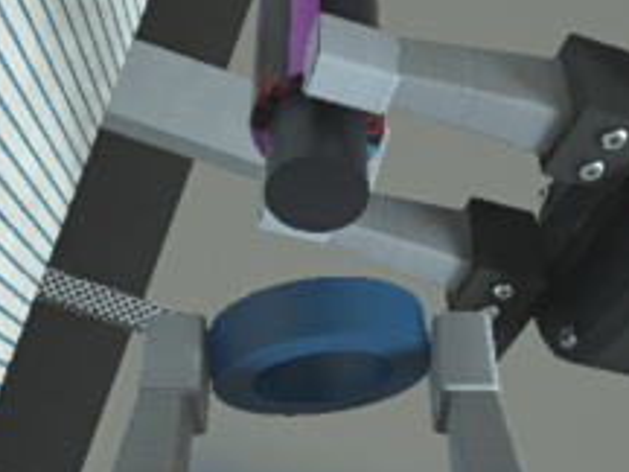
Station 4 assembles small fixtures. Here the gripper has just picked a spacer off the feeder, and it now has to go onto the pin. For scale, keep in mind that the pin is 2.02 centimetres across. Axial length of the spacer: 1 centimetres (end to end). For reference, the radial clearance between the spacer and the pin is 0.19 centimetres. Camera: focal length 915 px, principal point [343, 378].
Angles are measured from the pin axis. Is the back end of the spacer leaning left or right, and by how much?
Right, 7°

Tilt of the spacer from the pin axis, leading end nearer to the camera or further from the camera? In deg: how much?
14° nearer

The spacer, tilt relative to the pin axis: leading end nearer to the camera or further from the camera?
nearer
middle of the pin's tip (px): [316, 196]
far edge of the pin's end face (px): [316, 233]
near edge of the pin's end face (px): [316, 155]
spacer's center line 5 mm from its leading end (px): [319, 352]
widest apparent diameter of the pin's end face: 106 px
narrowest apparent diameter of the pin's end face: 78 px
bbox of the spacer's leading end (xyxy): [208, 275, 422, 366]
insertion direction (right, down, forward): [-0.01, -0.82, 0.57]
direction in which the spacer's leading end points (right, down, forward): [-0.13, -0.93, 0.35]
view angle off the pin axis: 44°
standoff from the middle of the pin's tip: 31.2 mm
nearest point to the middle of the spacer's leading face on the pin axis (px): [315, 325]
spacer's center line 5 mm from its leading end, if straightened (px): [316, 349]
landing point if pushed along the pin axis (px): [317, 196]
